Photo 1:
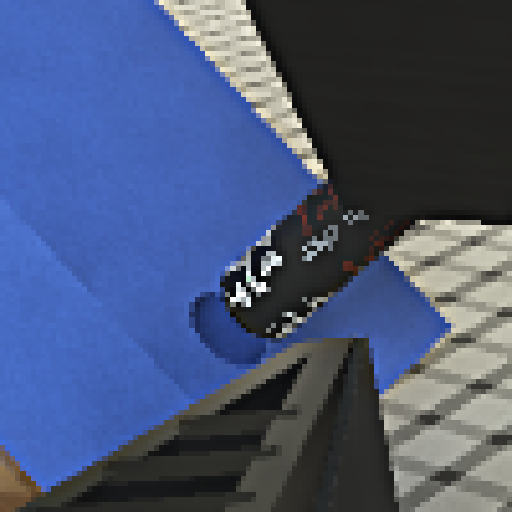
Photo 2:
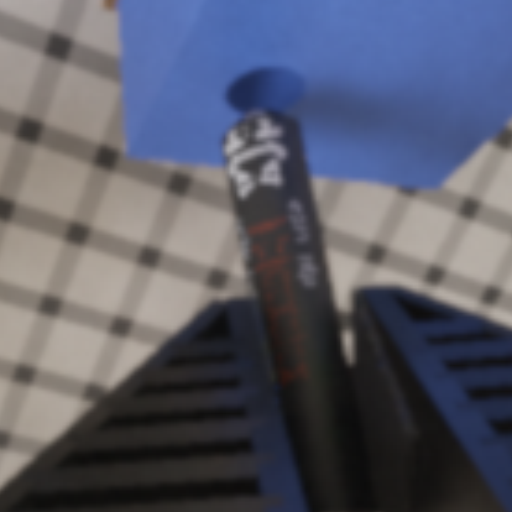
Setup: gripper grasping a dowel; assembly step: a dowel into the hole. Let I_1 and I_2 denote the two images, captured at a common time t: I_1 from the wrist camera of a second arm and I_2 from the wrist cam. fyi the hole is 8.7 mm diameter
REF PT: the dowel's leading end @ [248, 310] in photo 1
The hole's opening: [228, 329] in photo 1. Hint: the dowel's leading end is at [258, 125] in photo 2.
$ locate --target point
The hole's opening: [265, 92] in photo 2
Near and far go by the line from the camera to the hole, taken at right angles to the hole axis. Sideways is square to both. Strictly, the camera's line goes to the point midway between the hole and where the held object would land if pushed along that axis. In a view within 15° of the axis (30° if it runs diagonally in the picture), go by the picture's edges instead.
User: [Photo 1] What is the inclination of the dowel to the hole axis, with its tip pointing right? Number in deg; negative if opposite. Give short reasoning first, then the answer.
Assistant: Tip at [248, 310]
10 mm back along its center line: [315, 250]
If it were straight, that would be at [307, 250]
The difference has a component of 6.4 px right
At about 10.9 px/mm, that's 6.4 / 10.9 = 0.6 mm
Its tail end leans asin(0.6 / 10) = 3° that way, so its tip points left
Final answer: -3
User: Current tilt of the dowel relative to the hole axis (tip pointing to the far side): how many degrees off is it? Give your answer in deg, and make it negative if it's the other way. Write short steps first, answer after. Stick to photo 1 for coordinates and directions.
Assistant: Tip at [248, 310]
10 mm back along its center line: [315, 250]
If it were straight, that would be at [307, 250]
The difference has a component of 5.7 px to the far side
At about 6.13 px/mm, that's 5.7 / 6.13 = 0.9 mm
Its tail end leans asin(0.9 / 10) = 5° that way, so its tip points to the near side
Final answer: -5
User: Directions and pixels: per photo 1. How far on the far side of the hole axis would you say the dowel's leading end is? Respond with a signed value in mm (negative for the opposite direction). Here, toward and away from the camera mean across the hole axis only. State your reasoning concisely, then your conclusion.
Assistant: Photo 1: tip at [248, 310], hole at [228, 329]
Photo 2: tip at [258, 125], hole at [265, 92]
Let g be the gap along the axis, d the offset away from photo 1's camera, and s the offset to the right in photo 1
s ≈ 0.1 mm
In photo 1 it looks 2.6 mm out along the axis: 0.78 g + 0.63 d = 2.6
In photo 2 it looks -1.1 mm across the axis (right is positive): 0.93 d - 0.36 s = -1.1
Solving: g = 4.3 mm, d = -1.1 mm
Final answer: -1.1
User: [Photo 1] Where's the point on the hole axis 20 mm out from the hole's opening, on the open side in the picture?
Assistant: [348, 206]
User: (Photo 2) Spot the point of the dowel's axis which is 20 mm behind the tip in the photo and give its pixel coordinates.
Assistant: [292, 303]
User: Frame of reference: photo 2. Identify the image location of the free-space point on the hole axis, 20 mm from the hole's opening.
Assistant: [285, 260]
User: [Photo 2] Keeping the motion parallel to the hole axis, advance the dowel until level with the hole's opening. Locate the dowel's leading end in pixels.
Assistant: [255, 92]
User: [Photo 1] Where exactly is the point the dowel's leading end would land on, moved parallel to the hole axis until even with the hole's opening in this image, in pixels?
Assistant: [224, 335]
